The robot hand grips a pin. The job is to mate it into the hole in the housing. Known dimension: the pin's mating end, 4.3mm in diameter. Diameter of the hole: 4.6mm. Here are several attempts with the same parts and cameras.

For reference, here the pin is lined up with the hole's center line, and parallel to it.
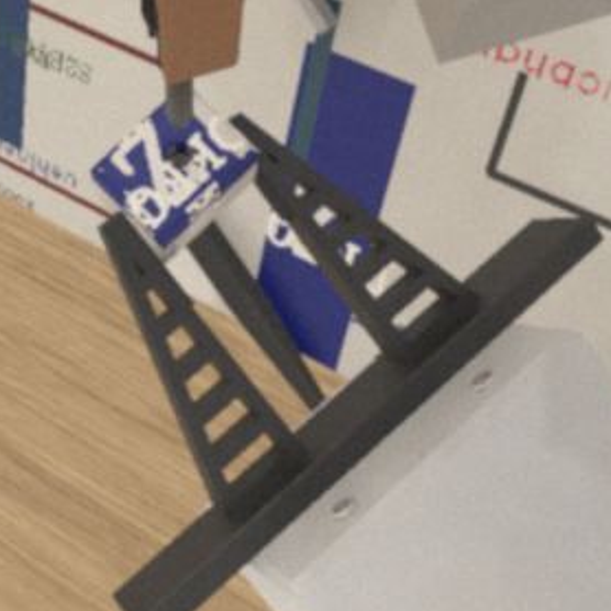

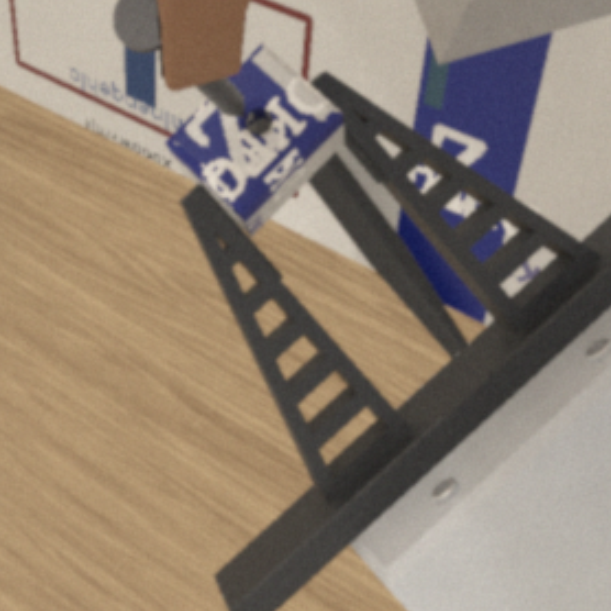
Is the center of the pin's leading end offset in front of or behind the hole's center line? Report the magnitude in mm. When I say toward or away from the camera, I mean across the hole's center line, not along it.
Behind, 1 mm
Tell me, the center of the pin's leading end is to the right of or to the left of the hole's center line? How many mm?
Left, 2 mm
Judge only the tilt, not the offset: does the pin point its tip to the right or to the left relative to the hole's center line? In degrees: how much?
Right, 10°
